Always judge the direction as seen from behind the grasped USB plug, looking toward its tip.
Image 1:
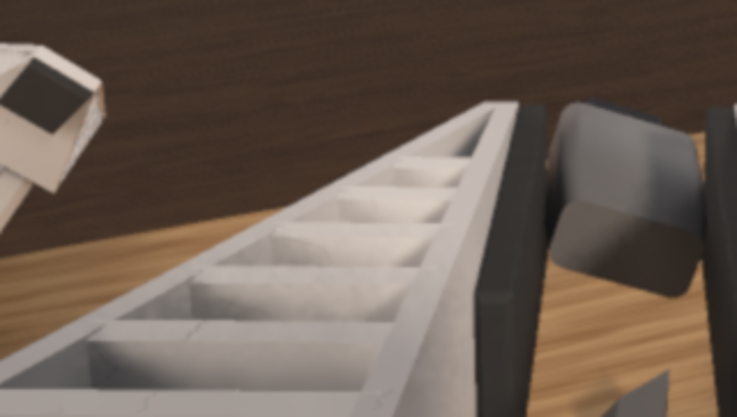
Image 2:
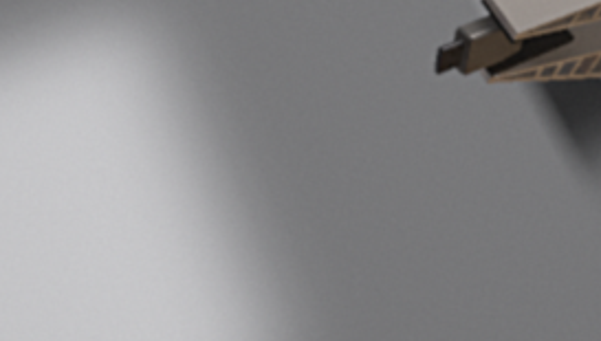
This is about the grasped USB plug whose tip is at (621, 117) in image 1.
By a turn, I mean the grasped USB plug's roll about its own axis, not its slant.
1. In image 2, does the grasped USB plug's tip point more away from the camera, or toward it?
toward
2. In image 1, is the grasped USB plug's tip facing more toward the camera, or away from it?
away
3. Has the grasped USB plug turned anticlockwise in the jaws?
no
